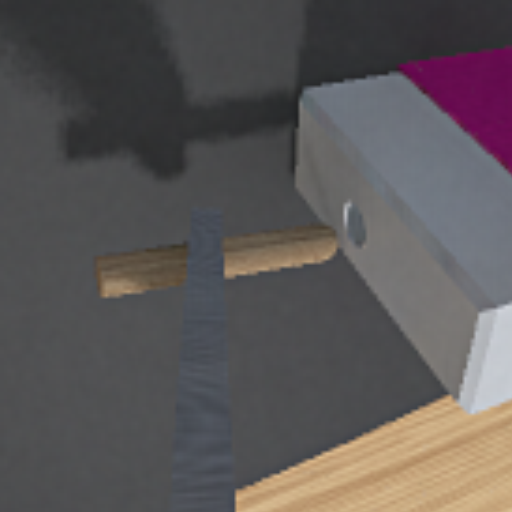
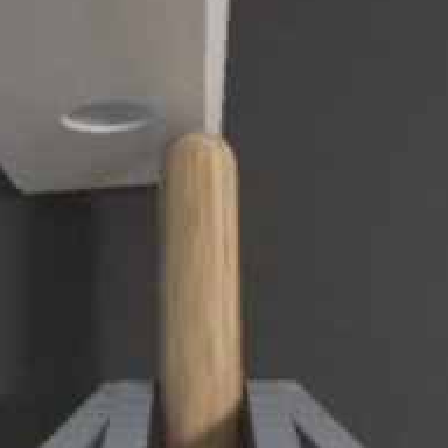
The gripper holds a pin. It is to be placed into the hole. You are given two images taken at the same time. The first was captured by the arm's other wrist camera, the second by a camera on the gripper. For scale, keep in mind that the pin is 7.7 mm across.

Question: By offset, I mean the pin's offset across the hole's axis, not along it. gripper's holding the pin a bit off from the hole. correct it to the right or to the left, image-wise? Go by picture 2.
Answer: to the left
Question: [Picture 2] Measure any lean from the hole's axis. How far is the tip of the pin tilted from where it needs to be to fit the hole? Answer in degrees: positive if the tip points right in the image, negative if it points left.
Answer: +4°
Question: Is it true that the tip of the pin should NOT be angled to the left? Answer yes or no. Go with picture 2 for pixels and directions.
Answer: no
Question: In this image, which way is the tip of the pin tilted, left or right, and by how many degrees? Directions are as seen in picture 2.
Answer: Right, 4 degrees
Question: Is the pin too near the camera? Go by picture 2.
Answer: No
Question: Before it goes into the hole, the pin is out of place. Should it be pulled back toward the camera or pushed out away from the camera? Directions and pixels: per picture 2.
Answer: Pulled back
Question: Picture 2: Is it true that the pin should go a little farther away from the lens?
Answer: No
